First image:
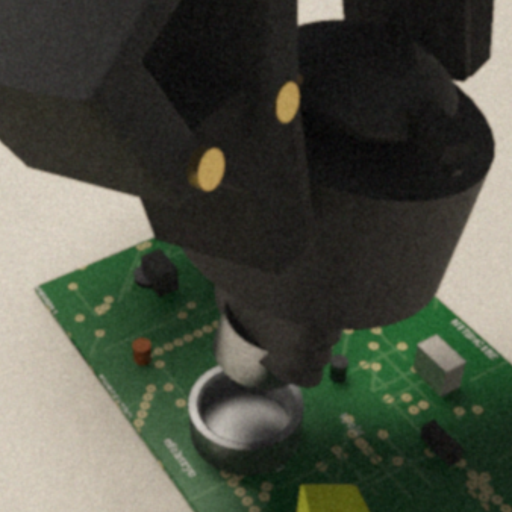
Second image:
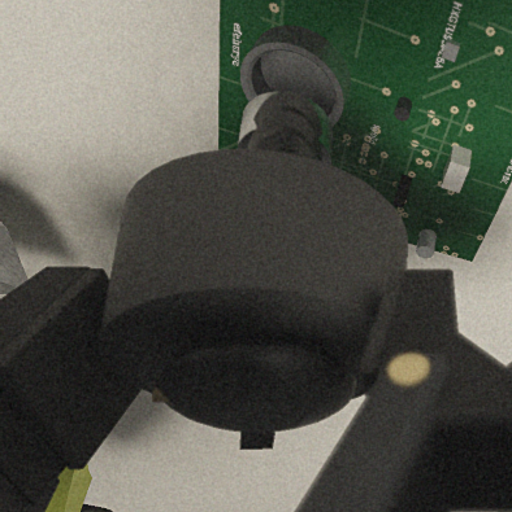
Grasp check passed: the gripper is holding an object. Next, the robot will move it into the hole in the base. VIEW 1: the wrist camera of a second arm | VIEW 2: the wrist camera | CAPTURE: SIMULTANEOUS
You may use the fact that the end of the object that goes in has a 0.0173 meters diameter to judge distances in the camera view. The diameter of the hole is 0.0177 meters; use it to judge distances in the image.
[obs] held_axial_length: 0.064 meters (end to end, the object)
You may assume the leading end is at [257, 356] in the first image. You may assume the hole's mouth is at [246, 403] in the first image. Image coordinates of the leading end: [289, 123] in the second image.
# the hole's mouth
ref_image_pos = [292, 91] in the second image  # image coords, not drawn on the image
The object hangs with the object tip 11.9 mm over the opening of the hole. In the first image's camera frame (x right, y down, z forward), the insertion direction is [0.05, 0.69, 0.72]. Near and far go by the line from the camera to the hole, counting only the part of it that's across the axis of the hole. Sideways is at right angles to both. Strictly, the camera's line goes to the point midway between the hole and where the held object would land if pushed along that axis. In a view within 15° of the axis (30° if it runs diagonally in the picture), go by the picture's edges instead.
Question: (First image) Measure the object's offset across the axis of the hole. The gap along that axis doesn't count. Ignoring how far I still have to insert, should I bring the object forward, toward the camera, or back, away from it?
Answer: I should bring it forward.
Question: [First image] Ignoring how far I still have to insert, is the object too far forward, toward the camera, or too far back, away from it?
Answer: It's too far back.
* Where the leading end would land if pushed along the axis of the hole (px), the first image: [255, 397]
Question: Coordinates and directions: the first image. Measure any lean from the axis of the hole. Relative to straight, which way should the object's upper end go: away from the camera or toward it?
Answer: Its upper end should go toward the camera.
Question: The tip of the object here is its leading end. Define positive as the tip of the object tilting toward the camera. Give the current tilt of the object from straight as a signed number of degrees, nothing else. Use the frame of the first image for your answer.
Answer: 2
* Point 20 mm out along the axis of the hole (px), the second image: [264, 143]
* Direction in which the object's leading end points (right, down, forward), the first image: [-0.18, 0.69, 0.71]
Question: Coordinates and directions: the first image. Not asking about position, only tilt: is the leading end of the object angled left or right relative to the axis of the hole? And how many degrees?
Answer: Left, 13°
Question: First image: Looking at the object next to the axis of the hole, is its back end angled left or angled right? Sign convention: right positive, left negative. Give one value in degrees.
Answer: +13
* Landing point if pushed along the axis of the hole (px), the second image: [304, 94]
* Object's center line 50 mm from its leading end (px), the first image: [342, 133]
